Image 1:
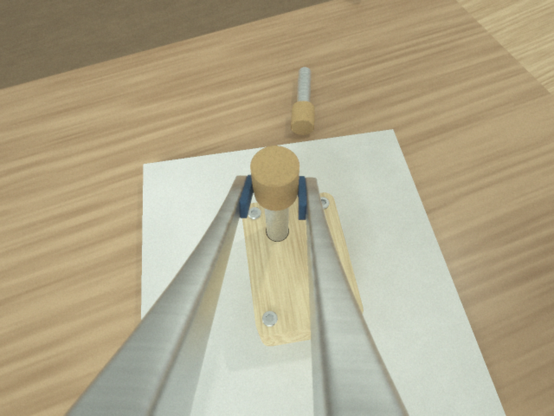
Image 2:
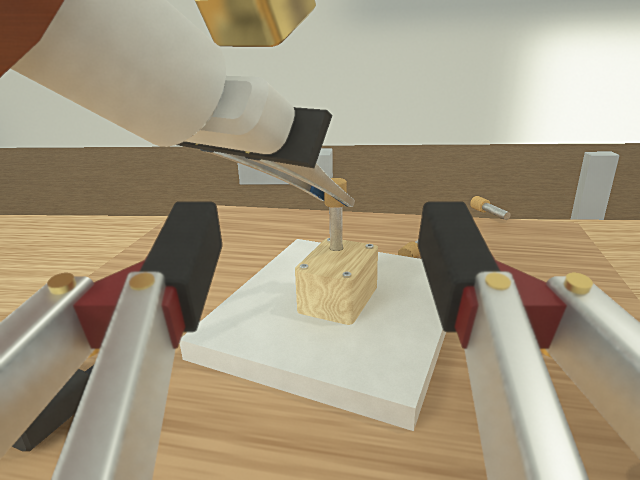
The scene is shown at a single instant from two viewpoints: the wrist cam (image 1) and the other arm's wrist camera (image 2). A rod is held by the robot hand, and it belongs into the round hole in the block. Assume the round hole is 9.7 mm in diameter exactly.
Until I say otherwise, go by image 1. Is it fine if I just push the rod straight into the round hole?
Yes. It's lined up and straight, so guide it straight in.
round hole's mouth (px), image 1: [277, 230]
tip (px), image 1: [277, 231]
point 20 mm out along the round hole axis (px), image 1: [276, 208]
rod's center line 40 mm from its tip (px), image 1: [275, 180]
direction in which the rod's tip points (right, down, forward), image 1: [0.02, 0.46, 0.89]
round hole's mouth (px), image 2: [336, 248]
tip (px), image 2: [336, 248]
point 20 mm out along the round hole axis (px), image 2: [336, 221]
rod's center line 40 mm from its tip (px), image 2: [335, 193]
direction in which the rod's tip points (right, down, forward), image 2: [0.03, 0.91, 0.42]
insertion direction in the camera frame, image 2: [0.03, 0.91, 0.41]
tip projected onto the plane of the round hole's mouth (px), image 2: [336, 248]
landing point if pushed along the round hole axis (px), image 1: [277, 231]
